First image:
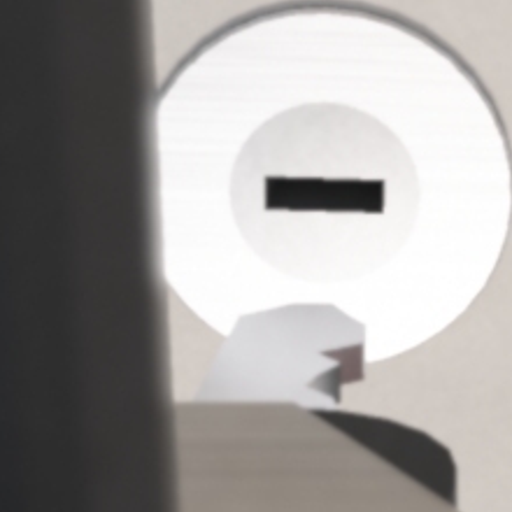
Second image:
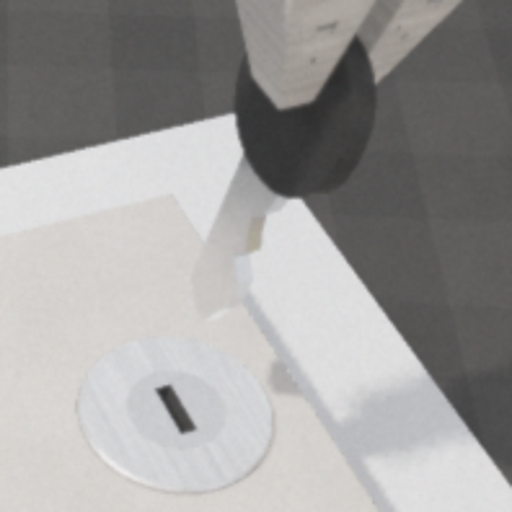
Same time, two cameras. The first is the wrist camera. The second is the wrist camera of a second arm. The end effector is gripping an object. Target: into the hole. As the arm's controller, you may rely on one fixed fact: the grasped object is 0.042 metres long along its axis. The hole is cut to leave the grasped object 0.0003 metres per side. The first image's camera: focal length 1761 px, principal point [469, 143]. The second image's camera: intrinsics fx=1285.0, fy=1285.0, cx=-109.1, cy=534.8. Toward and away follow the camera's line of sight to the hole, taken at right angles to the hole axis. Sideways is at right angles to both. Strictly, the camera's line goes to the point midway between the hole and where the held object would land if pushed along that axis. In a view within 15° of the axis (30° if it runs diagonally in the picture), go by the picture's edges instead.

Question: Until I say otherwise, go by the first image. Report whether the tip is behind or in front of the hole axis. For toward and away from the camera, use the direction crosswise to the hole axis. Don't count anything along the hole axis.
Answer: Behind
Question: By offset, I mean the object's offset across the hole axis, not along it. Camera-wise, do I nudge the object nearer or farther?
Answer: nearer
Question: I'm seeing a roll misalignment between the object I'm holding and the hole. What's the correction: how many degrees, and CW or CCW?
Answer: 2° CW
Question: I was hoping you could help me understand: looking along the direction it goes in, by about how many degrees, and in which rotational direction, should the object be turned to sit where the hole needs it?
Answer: 2° clockwise
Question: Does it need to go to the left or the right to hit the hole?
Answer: left
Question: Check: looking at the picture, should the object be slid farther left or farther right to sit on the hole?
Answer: Farther left
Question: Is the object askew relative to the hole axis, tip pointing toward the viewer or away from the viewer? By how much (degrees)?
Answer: 7° away
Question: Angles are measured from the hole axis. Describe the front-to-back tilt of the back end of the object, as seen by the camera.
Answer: Leaning toward the camera
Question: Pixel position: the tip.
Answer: [312, 319]
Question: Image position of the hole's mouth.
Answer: [324, 194]
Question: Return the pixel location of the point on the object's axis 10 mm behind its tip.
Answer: [295, 365]
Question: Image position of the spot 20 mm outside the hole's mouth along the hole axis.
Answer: [300, 294]
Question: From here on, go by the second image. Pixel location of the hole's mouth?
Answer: [175, 409]
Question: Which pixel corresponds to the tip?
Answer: [206, 312]
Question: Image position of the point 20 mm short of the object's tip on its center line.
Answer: [261, 192]
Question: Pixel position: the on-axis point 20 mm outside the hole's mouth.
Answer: [205, 316]
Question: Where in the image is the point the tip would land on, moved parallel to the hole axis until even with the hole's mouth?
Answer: [173, 415]
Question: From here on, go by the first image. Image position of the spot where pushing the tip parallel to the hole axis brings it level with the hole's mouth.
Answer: [337, 205]
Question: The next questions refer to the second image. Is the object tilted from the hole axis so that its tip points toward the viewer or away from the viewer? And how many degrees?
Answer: 5° toward
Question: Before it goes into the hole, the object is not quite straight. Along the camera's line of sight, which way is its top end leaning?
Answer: Away from the camera
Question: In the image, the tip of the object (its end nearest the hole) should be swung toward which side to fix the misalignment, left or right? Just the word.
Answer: right
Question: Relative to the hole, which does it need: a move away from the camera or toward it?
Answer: away
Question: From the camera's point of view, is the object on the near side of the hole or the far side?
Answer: The near side.
